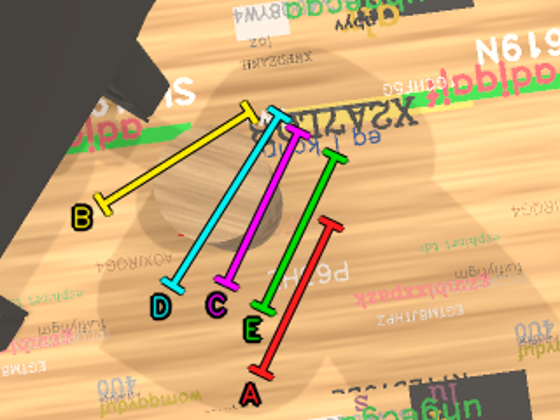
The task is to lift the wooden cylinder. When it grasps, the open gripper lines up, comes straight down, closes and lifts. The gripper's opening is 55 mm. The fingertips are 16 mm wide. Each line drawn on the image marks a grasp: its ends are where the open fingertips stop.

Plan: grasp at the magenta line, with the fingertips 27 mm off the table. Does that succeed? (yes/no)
yes
